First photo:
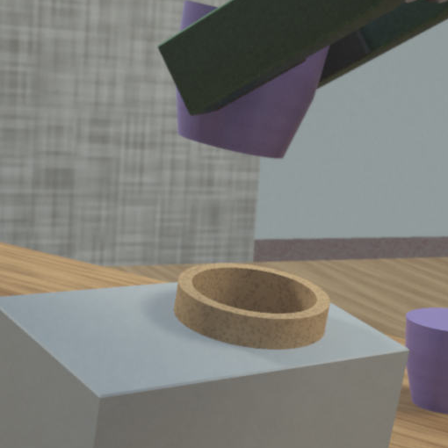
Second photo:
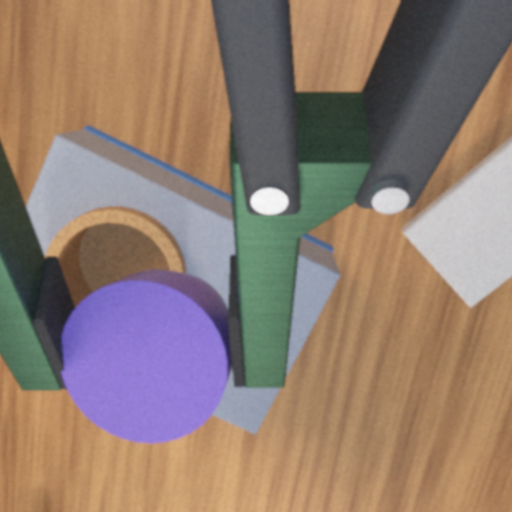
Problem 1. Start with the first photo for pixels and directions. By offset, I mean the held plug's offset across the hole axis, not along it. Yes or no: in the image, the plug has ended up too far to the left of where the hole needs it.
Yes
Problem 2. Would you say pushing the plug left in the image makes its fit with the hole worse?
Yes
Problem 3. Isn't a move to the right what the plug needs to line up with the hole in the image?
Yes
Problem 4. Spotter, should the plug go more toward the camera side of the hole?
No
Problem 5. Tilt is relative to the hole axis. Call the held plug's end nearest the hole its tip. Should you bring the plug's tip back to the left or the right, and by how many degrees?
The right, 3°
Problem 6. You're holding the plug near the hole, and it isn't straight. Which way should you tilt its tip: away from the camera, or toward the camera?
away
